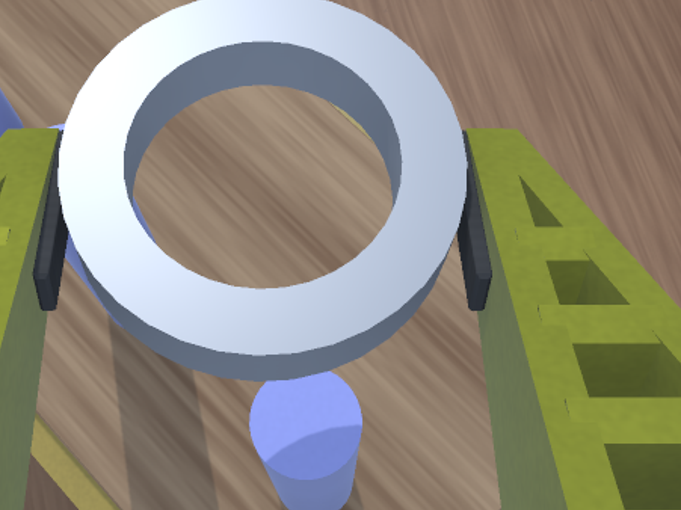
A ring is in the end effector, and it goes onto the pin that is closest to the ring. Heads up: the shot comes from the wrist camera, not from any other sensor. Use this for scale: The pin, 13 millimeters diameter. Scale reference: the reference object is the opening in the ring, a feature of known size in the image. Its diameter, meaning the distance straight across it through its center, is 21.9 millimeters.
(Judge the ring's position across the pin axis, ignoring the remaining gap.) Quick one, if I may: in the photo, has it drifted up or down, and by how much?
Up, 12 mm
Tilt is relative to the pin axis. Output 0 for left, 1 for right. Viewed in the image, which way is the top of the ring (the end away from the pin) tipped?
1
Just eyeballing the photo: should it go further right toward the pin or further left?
It should go further right.
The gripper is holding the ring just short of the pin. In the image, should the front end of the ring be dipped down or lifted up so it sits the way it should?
up
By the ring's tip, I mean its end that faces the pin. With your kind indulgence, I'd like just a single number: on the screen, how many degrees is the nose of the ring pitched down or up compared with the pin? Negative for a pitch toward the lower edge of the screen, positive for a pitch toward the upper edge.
-6°
